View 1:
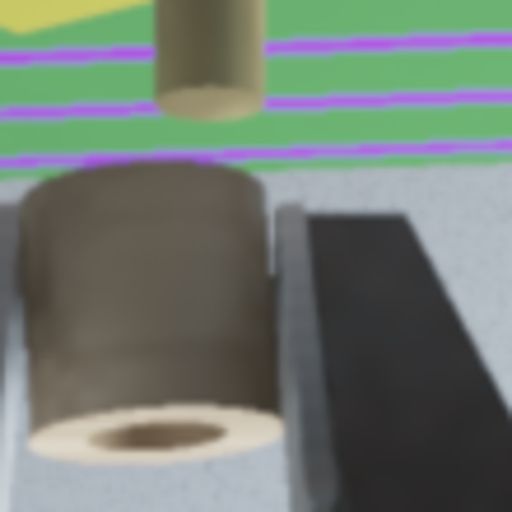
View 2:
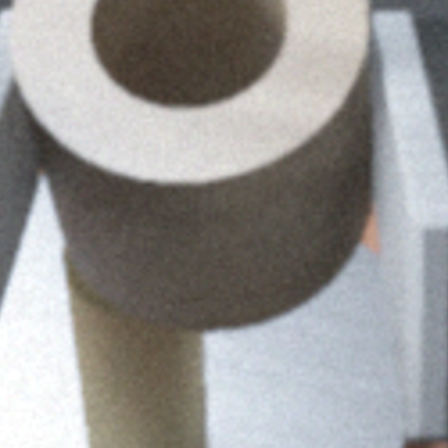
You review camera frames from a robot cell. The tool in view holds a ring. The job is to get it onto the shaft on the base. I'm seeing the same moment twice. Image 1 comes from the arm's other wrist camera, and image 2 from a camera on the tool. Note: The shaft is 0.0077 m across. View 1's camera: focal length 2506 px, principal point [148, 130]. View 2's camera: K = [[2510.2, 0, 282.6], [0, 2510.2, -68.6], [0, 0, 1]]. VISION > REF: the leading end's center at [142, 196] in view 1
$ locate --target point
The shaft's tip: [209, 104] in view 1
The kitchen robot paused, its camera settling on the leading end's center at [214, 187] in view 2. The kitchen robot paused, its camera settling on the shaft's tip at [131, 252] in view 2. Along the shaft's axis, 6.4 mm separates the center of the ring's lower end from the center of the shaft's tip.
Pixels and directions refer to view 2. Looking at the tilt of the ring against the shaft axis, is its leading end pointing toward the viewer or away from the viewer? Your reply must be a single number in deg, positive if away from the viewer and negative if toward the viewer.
2
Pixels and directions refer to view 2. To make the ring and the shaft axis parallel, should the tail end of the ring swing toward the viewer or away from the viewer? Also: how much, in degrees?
Away, 2 degrees
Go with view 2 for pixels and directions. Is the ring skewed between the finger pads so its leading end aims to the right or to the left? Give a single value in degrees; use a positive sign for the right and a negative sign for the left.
3
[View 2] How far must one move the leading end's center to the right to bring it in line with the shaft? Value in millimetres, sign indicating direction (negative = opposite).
-5
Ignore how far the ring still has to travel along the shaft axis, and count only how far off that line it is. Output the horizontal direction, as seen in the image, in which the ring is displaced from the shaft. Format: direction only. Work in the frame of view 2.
right
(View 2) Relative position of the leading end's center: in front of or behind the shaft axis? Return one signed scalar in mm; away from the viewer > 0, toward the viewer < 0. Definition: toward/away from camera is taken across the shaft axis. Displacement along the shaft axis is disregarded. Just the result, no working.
0
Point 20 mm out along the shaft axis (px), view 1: [211, 392]
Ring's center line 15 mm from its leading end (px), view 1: [155, 412]
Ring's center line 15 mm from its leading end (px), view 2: [191, 40]
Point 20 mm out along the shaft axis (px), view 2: [115, 52]
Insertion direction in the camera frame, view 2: [-0.01, 0.59, 0.81]
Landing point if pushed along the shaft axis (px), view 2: [216, 246]
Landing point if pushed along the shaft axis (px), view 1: [142, 105]
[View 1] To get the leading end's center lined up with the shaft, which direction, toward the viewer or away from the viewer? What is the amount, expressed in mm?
0 mm
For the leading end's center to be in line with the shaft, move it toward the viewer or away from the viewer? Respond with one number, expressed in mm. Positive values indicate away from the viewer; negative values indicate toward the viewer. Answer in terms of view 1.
0
